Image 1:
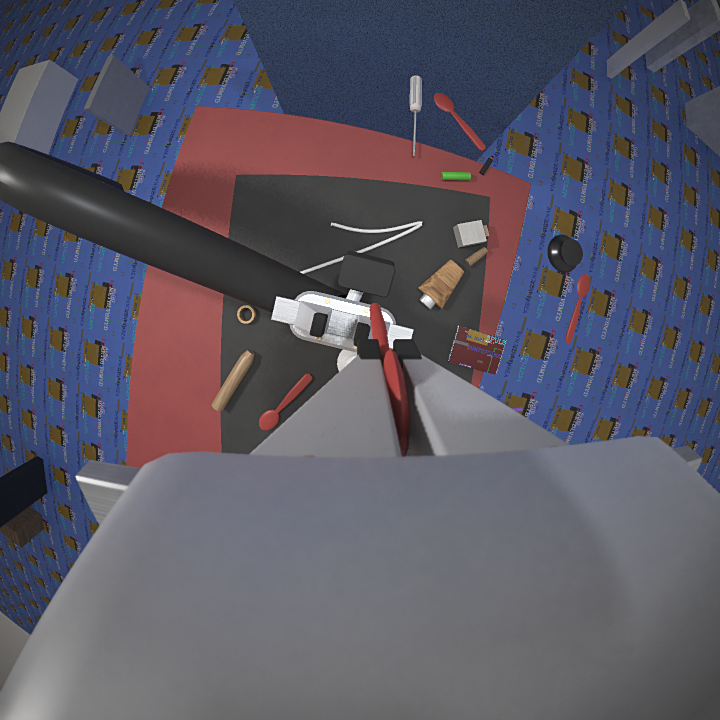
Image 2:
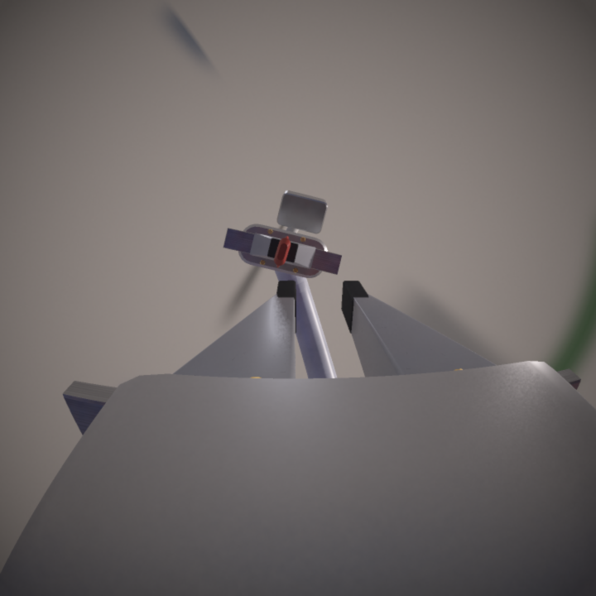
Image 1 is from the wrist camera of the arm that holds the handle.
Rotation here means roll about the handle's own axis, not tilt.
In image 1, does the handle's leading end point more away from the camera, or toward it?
Away

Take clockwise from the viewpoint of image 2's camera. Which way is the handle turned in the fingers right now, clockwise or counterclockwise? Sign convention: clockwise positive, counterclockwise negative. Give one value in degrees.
4
